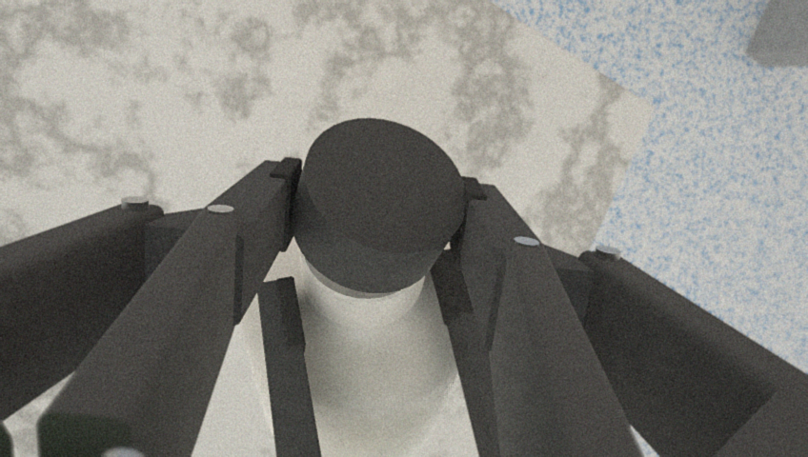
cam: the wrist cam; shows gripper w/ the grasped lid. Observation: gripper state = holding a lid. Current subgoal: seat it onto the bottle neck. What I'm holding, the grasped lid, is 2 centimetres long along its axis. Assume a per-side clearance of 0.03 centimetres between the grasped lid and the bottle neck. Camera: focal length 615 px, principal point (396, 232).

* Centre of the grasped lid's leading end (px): (367, 225)
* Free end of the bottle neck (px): (365, 243)
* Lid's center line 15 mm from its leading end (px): (382, 193)
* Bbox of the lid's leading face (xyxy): [290, 166, 438, 293]
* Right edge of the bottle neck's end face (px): (428, 248)
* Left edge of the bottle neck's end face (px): (302, 237)
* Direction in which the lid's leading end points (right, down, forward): [-0.29, 0.54, 0.79]
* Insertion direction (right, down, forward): [-0.09, 0.56, 0.82]
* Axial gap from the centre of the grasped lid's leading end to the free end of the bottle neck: 13.3 mm
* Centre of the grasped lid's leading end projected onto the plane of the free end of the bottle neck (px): (364, 252)

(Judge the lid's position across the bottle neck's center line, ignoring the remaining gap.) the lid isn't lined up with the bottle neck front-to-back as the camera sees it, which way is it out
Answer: forward, toward the camera

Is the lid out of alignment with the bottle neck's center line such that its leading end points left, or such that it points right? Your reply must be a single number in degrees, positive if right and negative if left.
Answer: -12
